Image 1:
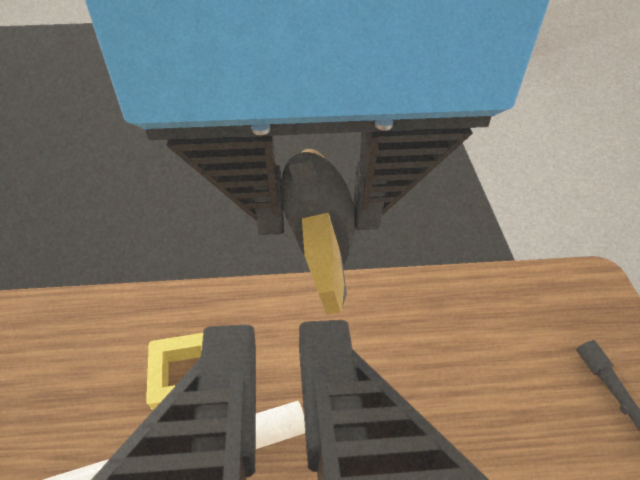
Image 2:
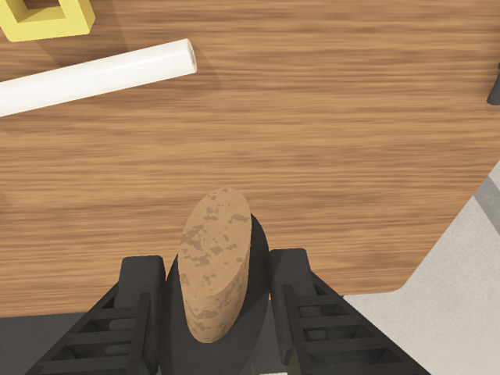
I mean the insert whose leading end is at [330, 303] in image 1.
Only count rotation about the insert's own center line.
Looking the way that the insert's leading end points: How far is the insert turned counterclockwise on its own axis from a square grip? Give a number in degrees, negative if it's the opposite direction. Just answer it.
-13
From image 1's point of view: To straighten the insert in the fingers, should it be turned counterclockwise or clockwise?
Clockwise
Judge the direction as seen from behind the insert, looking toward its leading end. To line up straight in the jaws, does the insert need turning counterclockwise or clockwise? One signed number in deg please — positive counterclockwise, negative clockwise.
+13
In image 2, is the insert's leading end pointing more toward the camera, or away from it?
Away
